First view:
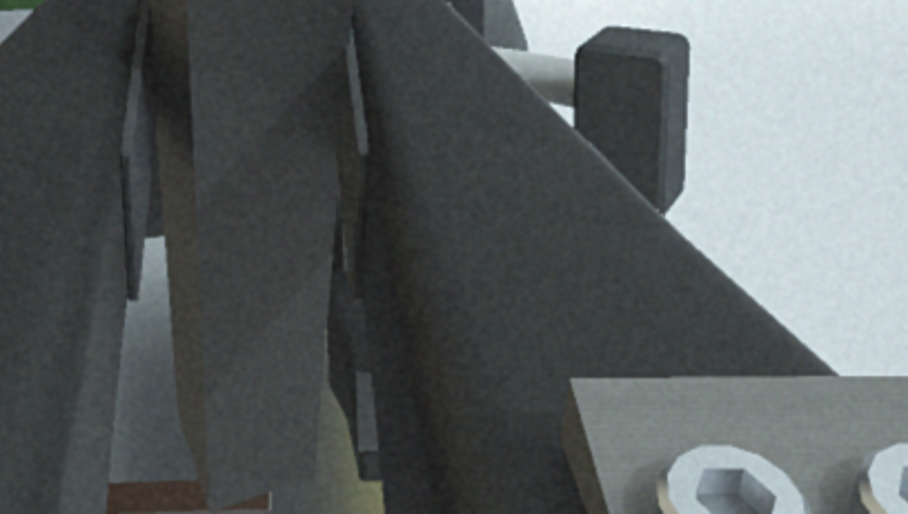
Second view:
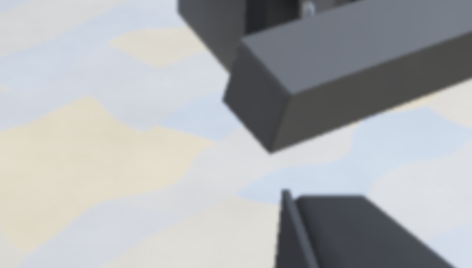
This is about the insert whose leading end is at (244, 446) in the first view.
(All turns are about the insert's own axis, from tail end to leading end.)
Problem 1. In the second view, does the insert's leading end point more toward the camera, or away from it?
toward
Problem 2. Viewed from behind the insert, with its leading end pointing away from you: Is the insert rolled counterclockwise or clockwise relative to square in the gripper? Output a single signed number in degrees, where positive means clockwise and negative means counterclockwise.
-18.6
